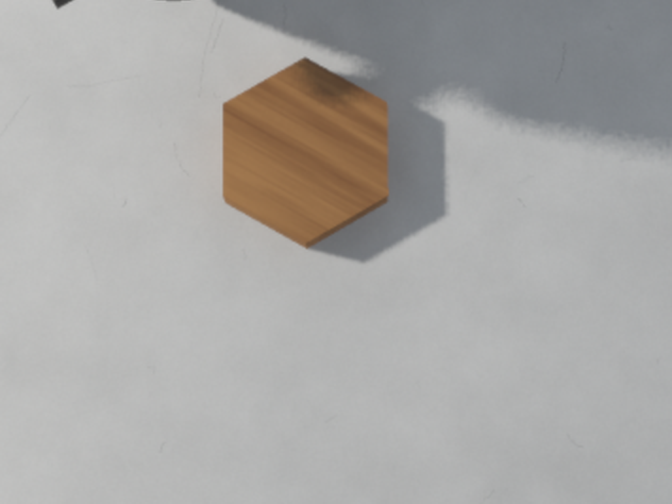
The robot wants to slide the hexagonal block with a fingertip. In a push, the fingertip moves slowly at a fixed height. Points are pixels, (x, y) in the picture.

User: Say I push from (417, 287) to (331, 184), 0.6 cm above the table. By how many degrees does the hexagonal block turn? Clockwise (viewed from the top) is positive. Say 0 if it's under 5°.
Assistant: 0
